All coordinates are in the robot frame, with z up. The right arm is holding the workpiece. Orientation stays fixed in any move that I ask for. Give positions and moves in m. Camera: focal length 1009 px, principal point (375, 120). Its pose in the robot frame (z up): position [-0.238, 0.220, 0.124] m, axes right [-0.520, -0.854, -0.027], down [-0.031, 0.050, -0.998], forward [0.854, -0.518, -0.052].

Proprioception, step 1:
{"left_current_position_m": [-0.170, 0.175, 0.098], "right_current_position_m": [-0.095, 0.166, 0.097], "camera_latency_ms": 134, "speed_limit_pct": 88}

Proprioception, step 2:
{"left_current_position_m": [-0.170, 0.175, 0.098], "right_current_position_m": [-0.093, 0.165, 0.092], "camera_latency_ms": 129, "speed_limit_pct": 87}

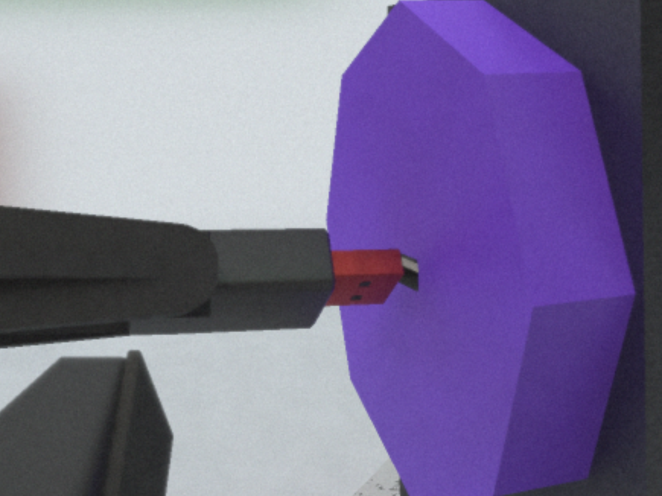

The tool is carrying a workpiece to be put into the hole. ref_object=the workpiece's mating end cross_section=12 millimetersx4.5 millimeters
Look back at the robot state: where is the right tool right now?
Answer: [-0.093, 0.165, 0.092]
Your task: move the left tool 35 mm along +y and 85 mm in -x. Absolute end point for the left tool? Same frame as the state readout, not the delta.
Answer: [-0.255, 0.210, 0.098]
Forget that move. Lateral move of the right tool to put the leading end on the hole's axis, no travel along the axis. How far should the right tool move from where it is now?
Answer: [0.003, -0.001, 0.000]
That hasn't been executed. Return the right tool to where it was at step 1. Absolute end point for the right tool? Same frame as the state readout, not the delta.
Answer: [-0.095, 0.166, 0.097]
